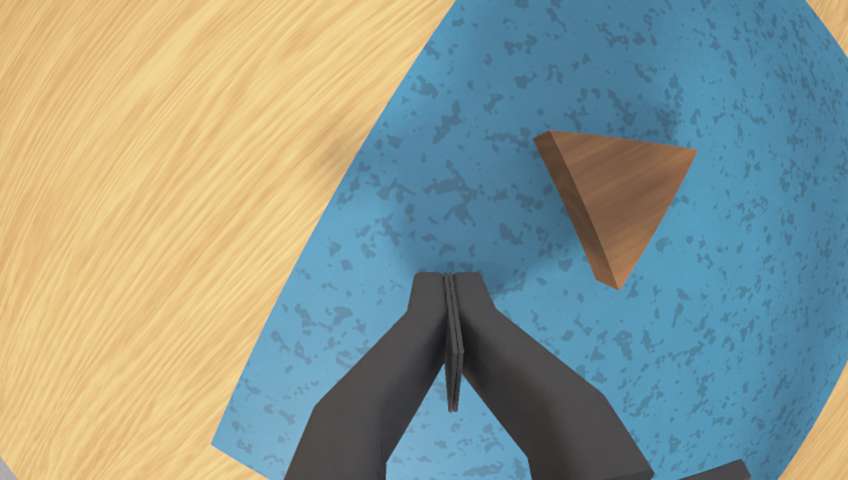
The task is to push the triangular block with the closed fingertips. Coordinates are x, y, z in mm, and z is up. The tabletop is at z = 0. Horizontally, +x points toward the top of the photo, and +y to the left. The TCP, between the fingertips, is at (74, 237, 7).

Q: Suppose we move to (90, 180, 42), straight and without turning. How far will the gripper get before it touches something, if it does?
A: All the way

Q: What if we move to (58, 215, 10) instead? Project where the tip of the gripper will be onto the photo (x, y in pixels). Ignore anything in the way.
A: (516, 352)

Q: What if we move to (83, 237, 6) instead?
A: (446, 276)

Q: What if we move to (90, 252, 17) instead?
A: (399, 258)
